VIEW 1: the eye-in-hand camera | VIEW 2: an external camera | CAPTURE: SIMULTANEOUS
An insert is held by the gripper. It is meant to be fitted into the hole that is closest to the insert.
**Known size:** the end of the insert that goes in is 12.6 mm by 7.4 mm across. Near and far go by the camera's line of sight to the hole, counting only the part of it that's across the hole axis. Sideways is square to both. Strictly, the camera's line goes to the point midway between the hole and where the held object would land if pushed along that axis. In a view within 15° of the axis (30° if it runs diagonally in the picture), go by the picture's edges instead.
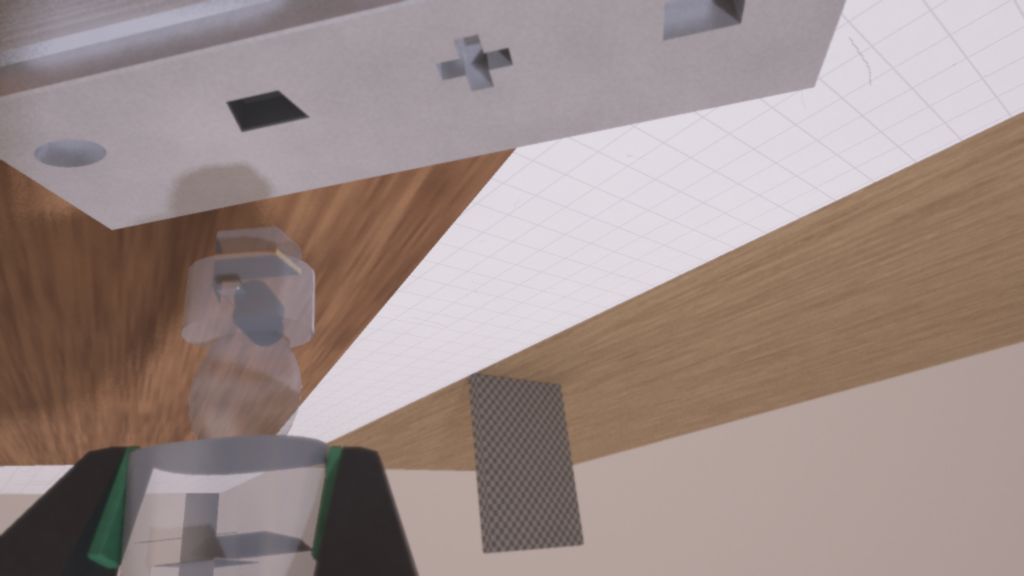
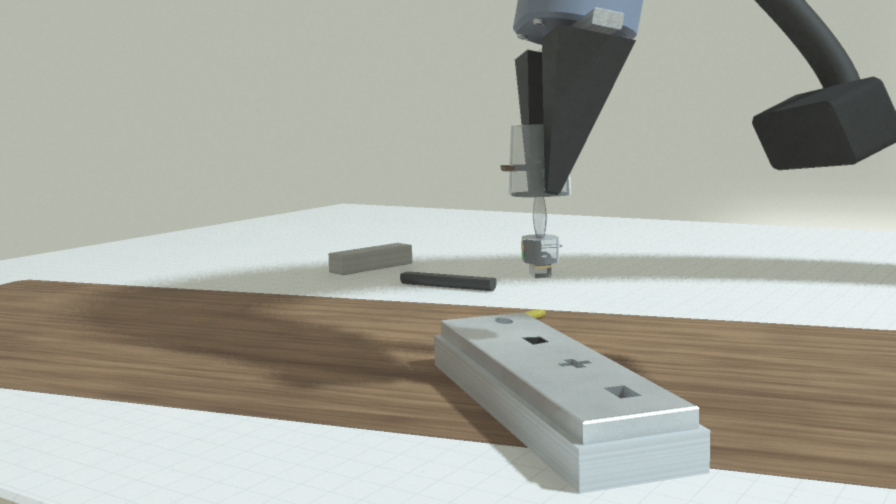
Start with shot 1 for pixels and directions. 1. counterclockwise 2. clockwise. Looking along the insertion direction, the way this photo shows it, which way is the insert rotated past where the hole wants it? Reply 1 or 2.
2

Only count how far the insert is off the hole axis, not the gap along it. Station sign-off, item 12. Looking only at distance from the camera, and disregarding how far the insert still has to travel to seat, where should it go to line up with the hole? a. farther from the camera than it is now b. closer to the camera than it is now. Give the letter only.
a
